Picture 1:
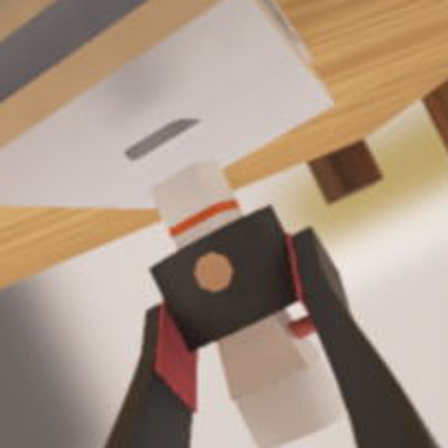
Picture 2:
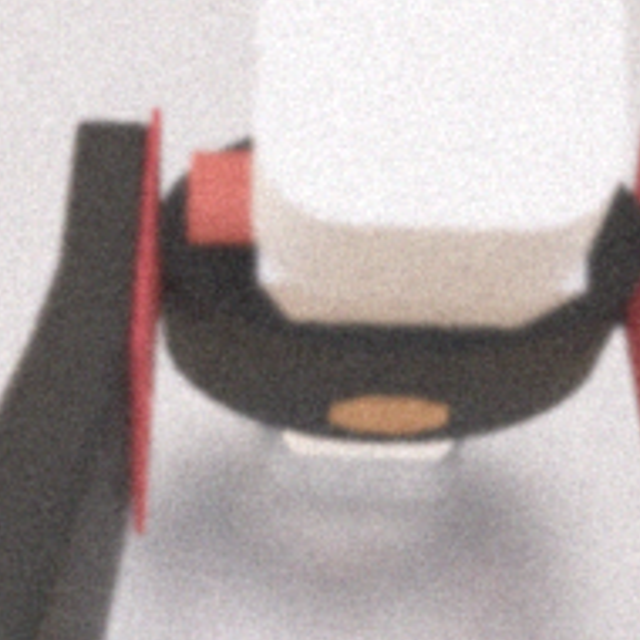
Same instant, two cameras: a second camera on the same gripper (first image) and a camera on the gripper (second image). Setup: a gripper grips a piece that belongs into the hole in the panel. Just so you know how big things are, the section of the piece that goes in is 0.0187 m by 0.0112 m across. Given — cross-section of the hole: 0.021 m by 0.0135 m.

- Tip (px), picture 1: x=178, y=177
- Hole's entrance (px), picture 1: x=158, y=138
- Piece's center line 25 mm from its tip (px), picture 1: x=224, y=270
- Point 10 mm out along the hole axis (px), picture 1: x=176, y=175
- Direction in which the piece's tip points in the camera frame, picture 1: [-0.44, -0.90, 0.04]
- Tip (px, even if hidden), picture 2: x=368, y=395
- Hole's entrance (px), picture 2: x=363, y=425
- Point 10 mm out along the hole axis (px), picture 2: x=370, y=393
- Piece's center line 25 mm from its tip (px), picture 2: x=389, y=299
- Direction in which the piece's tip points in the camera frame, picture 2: [0.01, 0.35, 0.94]
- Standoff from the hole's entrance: 10.6 mm
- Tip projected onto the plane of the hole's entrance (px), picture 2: x=360, y=428
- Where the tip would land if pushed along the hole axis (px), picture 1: x=159, y=137
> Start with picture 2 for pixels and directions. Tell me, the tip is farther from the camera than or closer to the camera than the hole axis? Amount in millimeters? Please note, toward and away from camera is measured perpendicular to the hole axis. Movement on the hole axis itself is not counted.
0.4 mm closer
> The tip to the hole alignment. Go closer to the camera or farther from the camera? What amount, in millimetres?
0.4 mm farther
